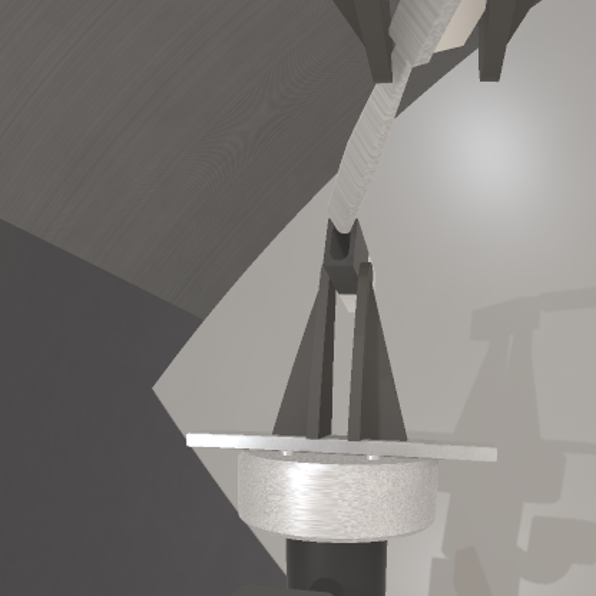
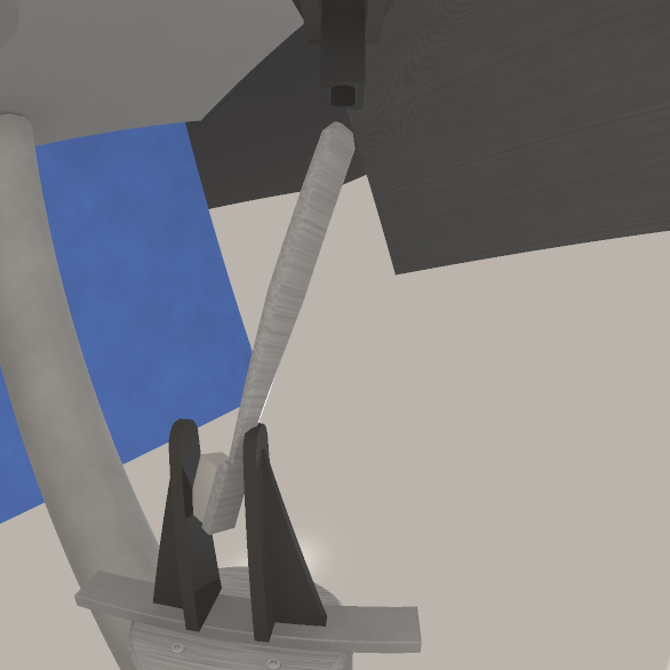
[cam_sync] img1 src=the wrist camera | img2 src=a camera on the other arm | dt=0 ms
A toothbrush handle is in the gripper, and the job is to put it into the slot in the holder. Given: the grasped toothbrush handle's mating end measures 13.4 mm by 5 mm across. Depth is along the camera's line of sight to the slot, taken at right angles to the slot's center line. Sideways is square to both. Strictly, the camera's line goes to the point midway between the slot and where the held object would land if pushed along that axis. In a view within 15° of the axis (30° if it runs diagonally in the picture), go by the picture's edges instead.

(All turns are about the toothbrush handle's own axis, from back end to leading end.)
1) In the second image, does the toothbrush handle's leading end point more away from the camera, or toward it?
away
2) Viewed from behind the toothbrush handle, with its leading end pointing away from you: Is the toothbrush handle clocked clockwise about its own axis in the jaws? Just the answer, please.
no
